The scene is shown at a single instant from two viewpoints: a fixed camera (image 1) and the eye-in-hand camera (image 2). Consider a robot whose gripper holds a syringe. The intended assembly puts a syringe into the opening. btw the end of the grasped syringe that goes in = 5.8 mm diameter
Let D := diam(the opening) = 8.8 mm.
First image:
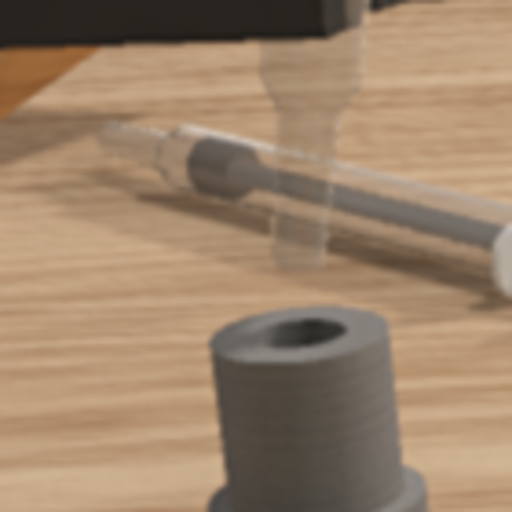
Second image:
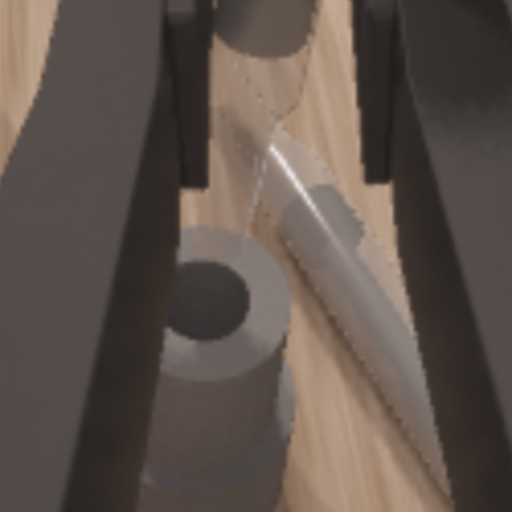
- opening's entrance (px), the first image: (299, 333)
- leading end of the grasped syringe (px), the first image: (297, 262)
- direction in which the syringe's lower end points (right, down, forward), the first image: [-0.16, 0.90, 0.41]
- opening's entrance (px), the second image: (203, 299)
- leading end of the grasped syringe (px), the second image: (218, 245)
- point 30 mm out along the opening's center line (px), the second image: (224, 83)
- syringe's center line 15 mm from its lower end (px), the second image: (243, 115)
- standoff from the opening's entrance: 7.3 mm
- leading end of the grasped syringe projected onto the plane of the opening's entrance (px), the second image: (213, 291)
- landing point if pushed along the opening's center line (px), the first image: (306, 336)

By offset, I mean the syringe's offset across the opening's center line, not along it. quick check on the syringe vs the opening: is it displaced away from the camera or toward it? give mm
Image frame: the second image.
away from the camera, 0.9 mm

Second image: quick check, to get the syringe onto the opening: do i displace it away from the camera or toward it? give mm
toward the camera, 0.9 mm

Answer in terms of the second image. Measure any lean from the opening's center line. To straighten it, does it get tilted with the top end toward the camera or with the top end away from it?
Top toward

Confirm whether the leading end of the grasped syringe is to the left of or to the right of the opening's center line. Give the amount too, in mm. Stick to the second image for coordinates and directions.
0.8 mm right

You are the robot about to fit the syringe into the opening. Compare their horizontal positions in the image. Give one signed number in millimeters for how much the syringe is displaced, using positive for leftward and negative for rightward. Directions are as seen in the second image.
-0.8 mm
